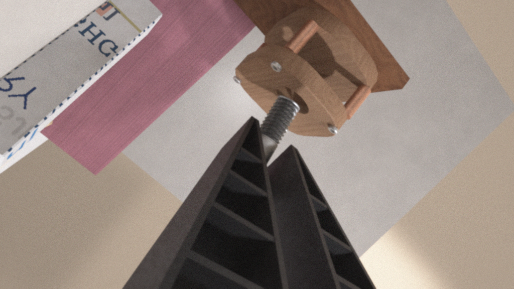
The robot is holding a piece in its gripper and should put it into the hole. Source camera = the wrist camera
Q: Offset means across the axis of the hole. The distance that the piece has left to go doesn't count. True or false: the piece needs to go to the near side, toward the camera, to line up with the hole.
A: True
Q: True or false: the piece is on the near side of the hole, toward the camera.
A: False
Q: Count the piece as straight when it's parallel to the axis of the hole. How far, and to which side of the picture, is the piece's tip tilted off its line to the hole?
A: 8° to the left
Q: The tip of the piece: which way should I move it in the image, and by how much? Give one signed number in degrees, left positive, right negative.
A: -8°
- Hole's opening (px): (292, 100)
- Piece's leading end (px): (289, 102)
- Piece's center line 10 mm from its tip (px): (275, 124)
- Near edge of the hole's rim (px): (296, 95)
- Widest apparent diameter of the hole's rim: 30 px
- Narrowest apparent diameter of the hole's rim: 11 px
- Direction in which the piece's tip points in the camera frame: [0.51, -0.84, 0.18]
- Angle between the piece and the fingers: 54°
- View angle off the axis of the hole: 68°
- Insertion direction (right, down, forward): [0.62, -0.75, 0.23]
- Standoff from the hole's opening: 0.9 mm
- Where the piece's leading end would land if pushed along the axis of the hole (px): (290, 100)
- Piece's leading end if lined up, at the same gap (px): (290, 101)
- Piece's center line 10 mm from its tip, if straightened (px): (273, 121)
